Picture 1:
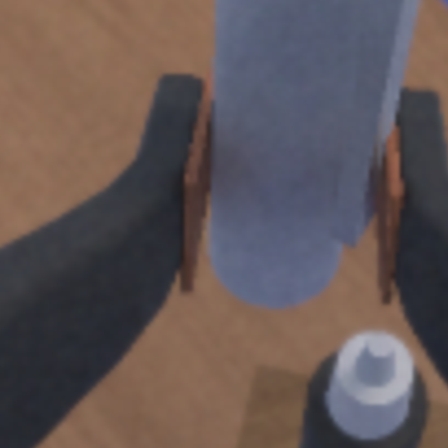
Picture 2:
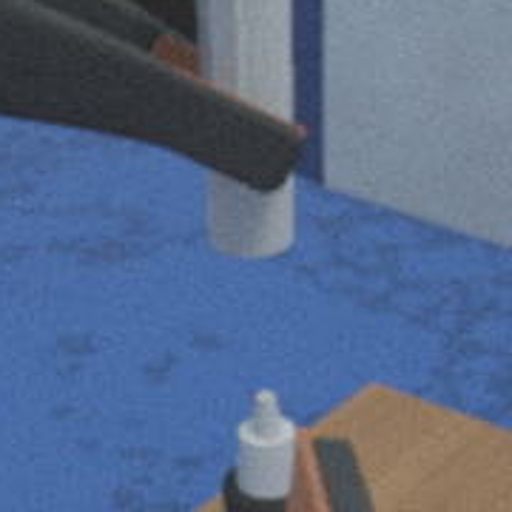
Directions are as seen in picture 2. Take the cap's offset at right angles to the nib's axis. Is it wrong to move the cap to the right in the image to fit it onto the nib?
No
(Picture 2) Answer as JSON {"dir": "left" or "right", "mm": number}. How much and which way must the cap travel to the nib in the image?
{"dir": "right", "mm": 1.5}
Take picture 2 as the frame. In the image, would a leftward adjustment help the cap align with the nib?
No
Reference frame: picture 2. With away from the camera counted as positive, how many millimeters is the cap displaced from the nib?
12.7 mm
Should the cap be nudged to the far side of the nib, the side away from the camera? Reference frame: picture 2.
No
